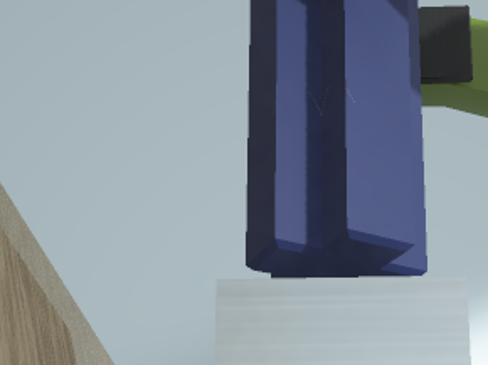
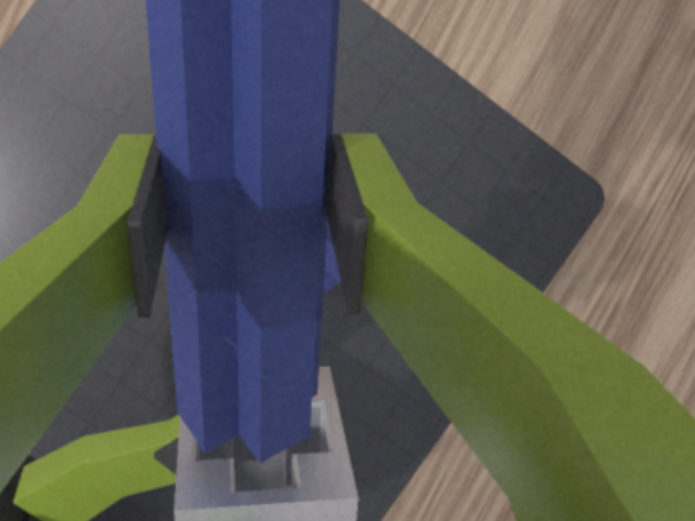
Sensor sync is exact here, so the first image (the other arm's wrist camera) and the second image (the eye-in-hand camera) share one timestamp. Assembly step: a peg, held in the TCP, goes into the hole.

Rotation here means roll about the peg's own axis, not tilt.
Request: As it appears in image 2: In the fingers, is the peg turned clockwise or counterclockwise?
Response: Counterclockwise

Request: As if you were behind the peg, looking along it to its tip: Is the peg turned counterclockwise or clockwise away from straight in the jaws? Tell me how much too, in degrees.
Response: 32 degrees counterclockwise

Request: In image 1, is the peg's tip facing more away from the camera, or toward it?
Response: Toward

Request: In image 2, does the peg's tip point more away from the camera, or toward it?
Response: Away
